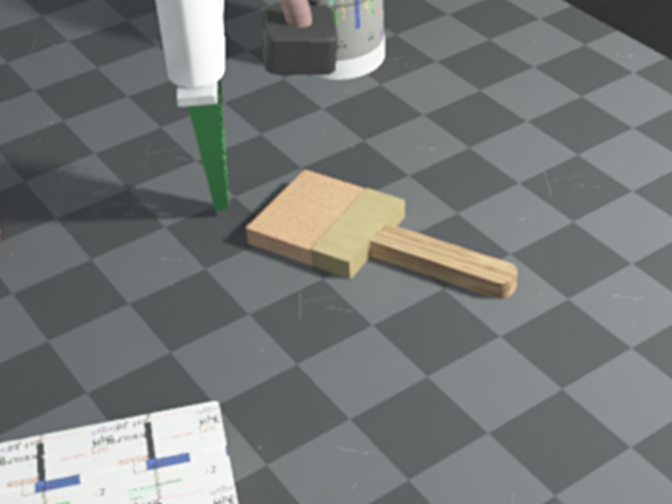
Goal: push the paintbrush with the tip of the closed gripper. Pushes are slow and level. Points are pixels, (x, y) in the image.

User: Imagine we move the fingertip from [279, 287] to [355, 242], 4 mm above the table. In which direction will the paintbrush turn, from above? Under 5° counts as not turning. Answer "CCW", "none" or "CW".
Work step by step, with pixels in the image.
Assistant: In the image, it goes mostly right.
The center of mass is at [362, 233].
The push's line passes through the center of mass.
Pushing right, through the center of mass, slides it with almost no turn.
Answer: none
